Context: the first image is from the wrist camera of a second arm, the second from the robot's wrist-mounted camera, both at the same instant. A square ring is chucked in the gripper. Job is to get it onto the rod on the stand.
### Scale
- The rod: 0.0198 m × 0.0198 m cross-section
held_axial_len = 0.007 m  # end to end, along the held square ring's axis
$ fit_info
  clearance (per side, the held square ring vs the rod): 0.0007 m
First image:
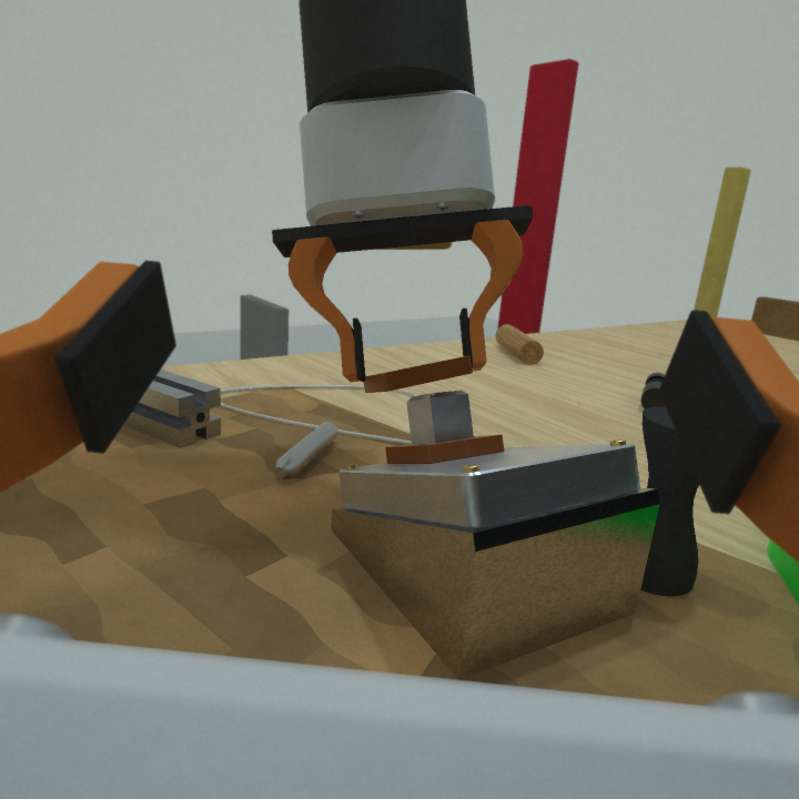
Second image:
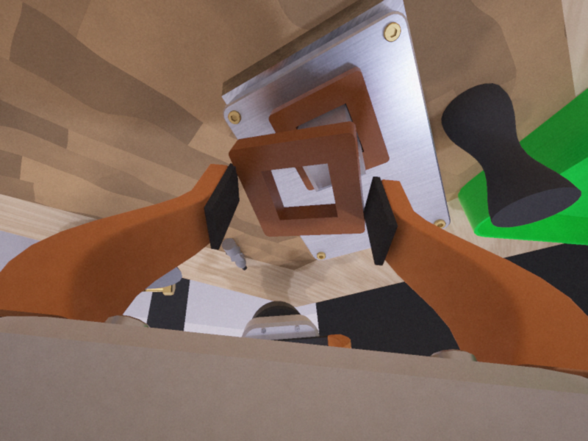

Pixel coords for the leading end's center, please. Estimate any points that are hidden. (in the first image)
(416, 383)
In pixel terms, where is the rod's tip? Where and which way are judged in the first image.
(436, 393)
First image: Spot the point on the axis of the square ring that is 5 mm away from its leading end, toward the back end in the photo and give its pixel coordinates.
(414, 372)
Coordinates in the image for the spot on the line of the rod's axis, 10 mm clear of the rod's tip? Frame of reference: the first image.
(433, 370)
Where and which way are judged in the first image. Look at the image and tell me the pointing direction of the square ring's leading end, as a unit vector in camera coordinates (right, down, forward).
[0.20, 0.98, 0.05]
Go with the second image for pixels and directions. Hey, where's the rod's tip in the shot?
(330, 164)
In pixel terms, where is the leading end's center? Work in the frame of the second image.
(304, 181)
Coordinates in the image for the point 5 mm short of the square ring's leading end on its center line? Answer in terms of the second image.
(302, 190)
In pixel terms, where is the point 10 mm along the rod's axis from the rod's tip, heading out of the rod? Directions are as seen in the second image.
(329, 178)
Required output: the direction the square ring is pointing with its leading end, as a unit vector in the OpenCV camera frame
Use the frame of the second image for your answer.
[0.19, -0.69, 0.70]
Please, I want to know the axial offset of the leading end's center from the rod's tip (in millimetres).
5.0 mm
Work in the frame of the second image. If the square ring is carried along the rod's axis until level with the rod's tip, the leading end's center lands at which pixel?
(305, 174)
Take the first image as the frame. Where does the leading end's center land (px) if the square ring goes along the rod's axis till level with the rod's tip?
(418, 395)
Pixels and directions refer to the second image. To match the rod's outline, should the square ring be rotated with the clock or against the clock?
against
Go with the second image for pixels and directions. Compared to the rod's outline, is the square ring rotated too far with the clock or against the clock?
with
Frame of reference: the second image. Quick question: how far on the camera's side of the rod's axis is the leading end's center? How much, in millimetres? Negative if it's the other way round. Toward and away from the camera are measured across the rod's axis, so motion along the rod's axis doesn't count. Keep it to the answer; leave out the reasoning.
-4.9
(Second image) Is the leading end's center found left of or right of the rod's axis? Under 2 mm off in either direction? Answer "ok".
Left
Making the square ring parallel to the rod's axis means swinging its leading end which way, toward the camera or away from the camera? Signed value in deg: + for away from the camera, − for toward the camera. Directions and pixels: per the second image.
5
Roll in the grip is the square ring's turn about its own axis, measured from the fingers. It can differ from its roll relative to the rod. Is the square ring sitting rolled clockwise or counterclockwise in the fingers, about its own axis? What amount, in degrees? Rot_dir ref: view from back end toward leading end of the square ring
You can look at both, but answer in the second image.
Counterclockwise, 18°
